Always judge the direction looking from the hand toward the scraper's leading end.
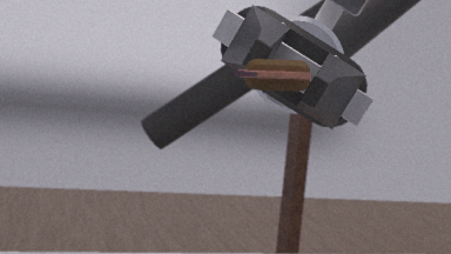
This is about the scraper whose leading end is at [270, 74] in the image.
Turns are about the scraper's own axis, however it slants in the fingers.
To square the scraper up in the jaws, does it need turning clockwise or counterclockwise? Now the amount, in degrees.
counterclockwise, 30 deg
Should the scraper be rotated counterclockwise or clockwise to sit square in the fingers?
counterclockwise
